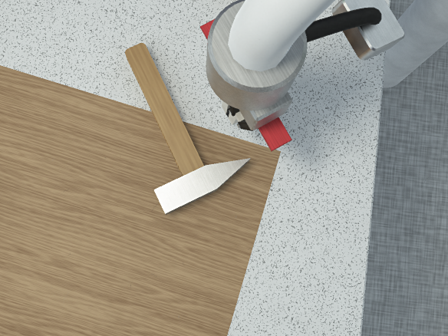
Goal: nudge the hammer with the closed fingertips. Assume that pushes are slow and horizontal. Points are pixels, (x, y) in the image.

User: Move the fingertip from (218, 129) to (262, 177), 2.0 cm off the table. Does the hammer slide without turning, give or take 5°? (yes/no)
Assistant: no
